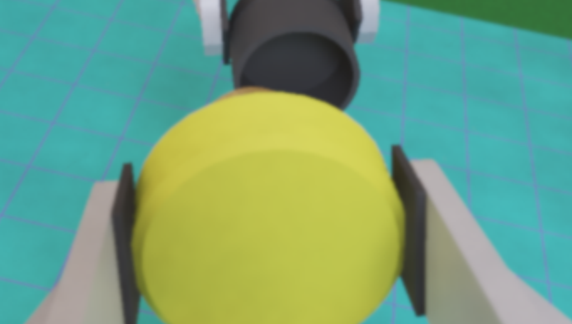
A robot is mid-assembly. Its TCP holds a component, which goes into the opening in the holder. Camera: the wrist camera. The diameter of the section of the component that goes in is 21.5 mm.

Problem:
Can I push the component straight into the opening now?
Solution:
No. Swing the component's tail end 7.0° further from the camera, pivoting on its tip. Move the component 11 mm to the right and 3 mm nearer to the camera. Then guide it straight in.

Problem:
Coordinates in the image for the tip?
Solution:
(250, 131)

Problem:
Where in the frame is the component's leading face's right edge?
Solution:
(298, 122)

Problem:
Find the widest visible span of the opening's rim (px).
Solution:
115

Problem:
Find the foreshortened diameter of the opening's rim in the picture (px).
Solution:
94

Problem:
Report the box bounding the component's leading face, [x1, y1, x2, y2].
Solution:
[200, 87, 298, 173]

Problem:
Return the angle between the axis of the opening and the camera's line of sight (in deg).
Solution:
34.7

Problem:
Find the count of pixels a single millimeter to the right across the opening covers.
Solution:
4.7

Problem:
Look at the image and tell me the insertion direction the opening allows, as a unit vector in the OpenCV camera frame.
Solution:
[-0.06, -0.61, 0.79]

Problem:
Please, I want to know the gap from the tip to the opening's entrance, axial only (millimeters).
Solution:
12

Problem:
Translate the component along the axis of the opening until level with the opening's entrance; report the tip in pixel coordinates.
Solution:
(246, 99)
